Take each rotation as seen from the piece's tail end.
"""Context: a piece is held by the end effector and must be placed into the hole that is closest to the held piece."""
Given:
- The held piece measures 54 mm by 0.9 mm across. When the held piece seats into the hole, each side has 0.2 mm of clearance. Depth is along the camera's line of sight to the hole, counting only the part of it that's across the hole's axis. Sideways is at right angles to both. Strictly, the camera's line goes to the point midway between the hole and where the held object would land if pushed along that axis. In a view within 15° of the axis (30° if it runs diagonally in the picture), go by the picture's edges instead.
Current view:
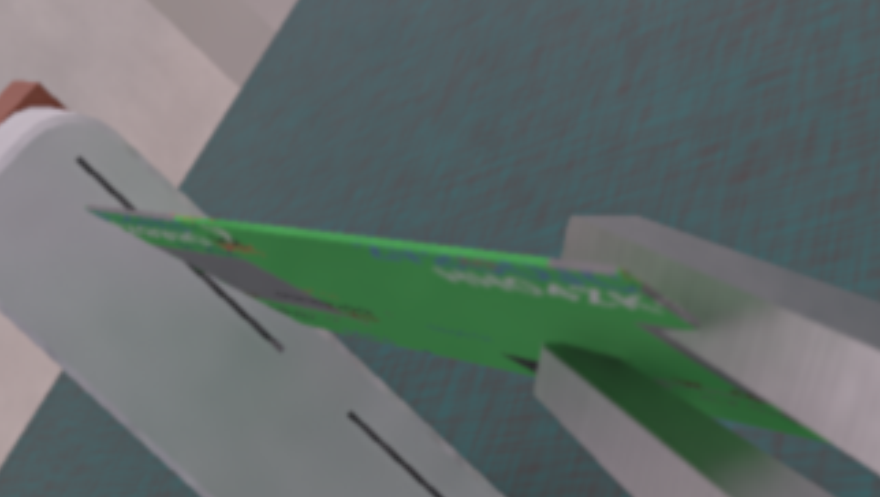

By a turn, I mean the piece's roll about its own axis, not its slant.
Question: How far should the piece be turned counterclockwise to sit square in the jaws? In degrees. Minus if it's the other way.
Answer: 31.3
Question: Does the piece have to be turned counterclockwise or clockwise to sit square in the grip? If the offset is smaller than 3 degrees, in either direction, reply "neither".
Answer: Counterclockwise
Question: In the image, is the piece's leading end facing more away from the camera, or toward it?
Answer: Away
